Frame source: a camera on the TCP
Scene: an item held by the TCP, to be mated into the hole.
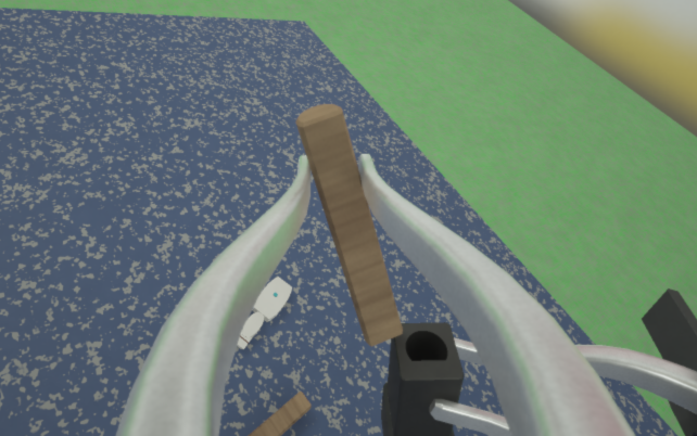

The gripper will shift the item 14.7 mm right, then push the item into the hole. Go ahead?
No. Tilt the item's rear end 16° right and 4° toward the camera, pivoting on its tip. Twist it 14° clockwise, as seen from its rear end. Then make that move, and slide it straight in.
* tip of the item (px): x=383, y=333
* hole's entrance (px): x=426, y=349
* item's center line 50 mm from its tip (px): x=348, y=214
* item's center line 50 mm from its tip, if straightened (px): x=391, y=225
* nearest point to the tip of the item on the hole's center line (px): x=427, y=343
